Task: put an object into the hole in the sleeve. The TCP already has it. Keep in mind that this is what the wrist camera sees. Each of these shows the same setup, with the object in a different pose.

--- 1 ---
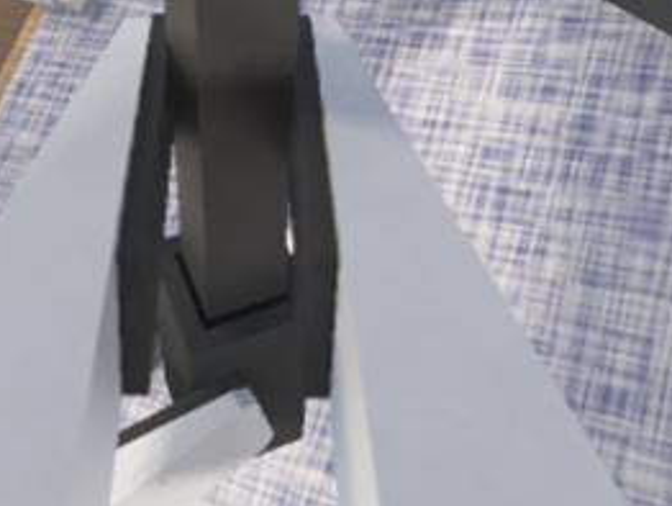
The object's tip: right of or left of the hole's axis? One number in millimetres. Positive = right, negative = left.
0.1

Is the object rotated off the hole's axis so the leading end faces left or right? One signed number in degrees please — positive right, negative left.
0

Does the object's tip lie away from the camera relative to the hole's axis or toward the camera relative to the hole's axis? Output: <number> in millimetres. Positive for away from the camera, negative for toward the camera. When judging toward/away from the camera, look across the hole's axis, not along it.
0.2

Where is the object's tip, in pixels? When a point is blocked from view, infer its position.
(232, 273)

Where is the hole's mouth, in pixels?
(231, 277)

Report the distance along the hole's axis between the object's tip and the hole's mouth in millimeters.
0.6 mm

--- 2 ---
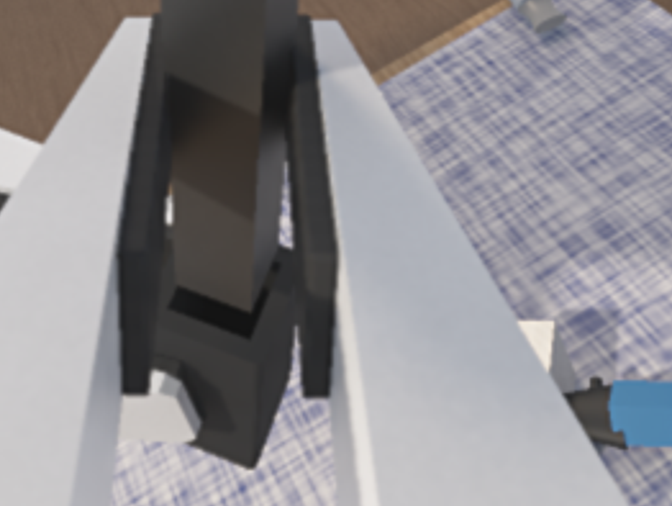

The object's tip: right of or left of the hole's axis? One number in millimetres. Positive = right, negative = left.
0.3

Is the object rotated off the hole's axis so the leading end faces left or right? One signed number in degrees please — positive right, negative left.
0

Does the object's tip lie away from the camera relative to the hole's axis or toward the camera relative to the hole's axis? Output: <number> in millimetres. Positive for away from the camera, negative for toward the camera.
0.4

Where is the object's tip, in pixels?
(228, 265)

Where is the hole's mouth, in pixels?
(225, 285)

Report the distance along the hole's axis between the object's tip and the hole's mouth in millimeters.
4.6 mm

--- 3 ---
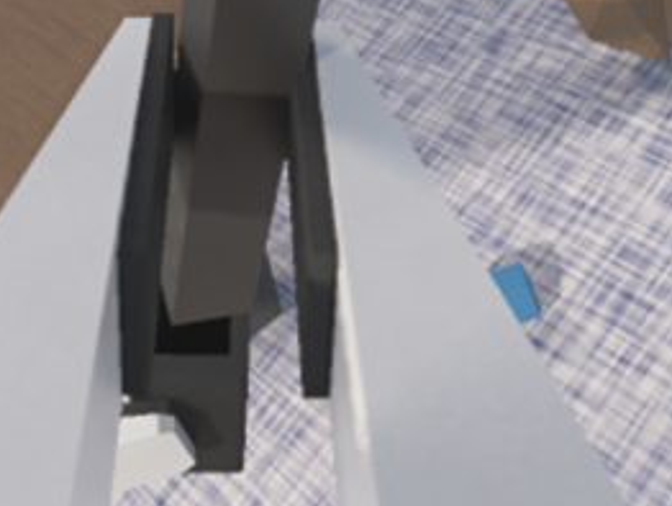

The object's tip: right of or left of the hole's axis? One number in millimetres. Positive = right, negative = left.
1.8

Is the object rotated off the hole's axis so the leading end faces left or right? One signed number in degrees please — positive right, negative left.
-6

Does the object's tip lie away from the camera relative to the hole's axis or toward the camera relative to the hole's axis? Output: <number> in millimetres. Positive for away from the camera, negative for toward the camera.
-3.8

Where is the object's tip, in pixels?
(202, 284)

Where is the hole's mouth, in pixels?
(188, 315)

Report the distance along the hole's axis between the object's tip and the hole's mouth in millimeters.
16.1 mm

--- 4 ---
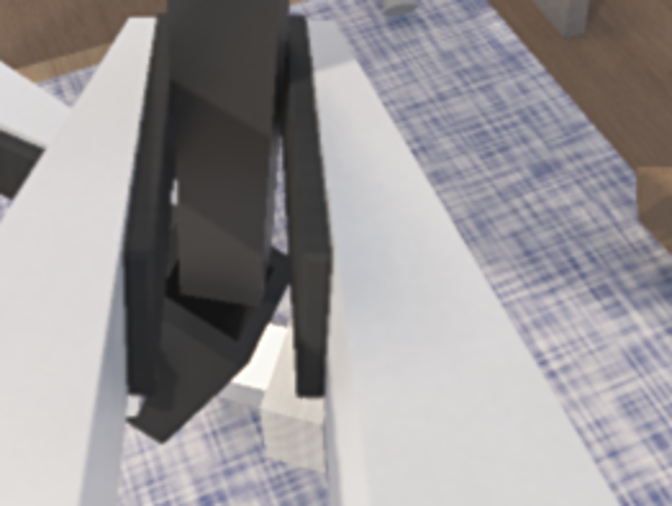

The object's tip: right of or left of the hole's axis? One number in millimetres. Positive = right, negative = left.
0.7

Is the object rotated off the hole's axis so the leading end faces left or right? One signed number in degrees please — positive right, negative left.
17

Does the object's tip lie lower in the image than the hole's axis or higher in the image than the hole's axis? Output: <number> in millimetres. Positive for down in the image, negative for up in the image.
-1.3

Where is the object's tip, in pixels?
(227, 265)

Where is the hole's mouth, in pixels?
(218, 280)

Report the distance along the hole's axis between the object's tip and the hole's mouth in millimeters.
1.8 mm

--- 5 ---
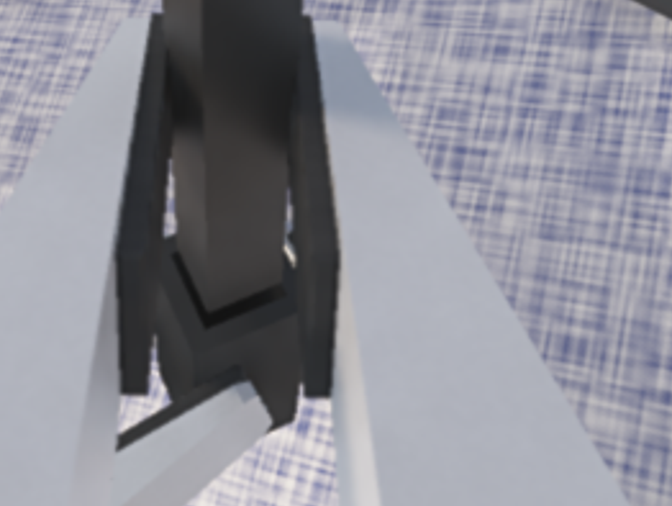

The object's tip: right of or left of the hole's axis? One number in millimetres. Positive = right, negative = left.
0.0

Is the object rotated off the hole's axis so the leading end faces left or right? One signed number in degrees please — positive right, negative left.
0

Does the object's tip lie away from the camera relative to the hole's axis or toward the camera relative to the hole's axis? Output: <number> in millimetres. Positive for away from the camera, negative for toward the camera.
-0.2

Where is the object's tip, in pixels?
(228, 265)

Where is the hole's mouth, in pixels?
(228, 274)

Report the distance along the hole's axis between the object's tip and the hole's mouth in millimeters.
2.9 mm

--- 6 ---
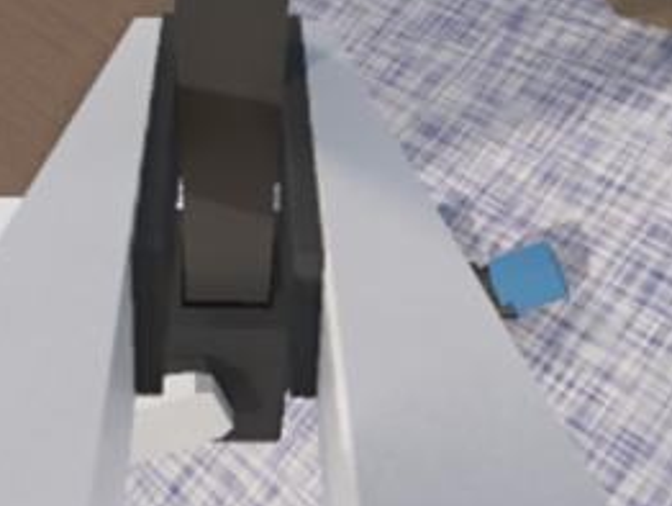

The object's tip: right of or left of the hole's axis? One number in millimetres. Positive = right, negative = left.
0.0

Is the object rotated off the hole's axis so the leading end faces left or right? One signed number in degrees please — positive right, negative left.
0

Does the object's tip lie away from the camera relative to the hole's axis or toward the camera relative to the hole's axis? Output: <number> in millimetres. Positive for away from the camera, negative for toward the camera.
0.0

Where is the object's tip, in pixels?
(227, 265)

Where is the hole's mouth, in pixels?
(227, 266)

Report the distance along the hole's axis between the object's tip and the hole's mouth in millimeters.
0.2 mm
